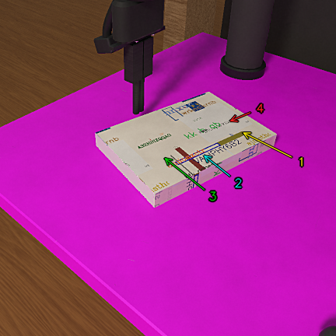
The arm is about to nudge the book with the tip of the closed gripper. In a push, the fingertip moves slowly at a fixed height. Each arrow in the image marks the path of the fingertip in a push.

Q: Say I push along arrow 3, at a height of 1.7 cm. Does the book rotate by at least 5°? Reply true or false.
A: true
